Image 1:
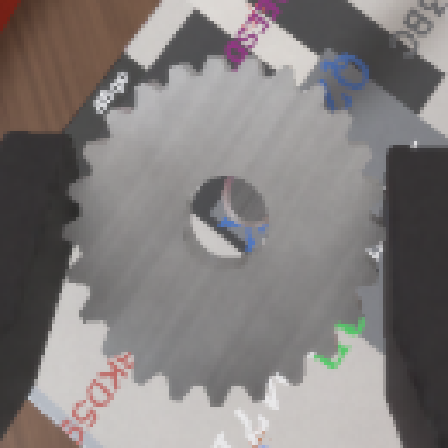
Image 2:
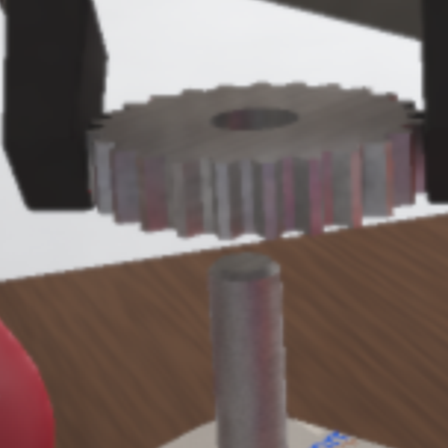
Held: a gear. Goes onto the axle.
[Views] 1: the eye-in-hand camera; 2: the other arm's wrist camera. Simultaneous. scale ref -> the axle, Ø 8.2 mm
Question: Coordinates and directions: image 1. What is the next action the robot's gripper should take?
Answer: Move the gear 1.9 mm right and 0.9 mm up in the image. Then push it straight on.
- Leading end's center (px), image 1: (231, 212)
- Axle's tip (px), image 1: (252, 195)
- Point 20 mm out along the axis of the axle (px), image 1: (238, 219)
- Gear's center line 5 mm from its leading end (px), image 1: (227, 218)
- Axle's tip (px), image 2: (243, 262)
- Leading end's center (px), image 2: (257, 188)
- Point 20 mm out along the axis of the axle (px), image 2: (234, 89)
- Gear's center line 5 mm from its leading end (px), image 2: (255, 145)
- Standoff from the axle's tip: 8.4 mm
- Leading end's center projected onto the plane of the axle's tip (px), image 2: (260, 259)
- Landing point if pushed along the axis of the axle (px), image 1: (238, 202)
